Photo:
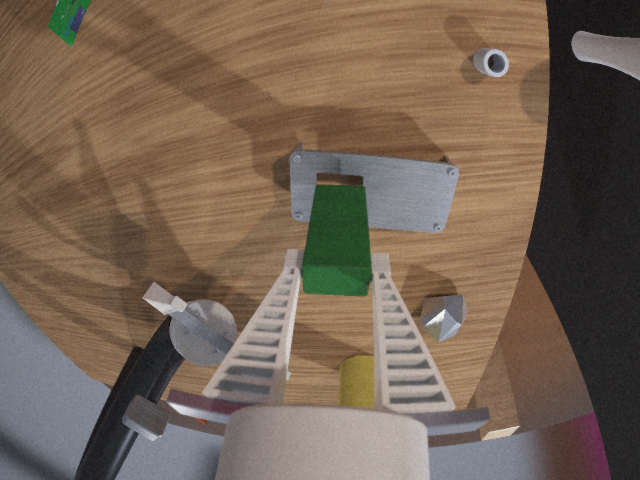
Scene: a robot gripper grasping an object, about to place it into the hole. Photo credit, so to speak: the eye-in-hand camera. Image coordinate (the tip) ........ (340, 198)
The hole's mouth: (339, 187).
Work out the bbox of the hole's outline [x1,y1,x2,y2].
[316, 172, 363, 202]

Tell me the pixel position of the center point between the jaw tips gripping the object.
(337, 255)

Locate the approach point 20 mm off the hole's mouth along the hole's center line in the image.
(337, 201)

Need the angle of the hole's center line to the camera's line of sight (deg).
27.4

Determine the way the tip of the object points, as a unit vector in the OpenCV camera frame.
[0.08, -0.65, 0.76]

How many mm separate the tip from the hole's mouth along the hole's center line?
13.1 mm

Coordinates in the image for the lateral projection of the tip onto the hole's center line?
(338, 196)

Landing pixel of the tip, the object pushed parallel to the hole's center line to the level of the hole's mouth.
(341, 189)

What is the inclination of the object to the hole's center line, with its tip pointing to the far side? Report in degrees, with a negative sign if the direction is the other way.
-2.9

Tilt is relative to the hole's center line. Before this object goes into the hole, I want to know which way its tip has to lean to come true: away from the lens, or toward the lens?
Away from the lens

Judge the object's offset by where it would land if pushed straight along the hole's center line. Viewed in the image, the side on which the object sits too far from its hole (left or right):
Right

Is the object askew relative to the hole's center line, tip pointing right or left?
left

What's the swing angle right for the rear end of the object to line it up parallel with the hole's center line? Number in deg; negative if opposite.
-2.7
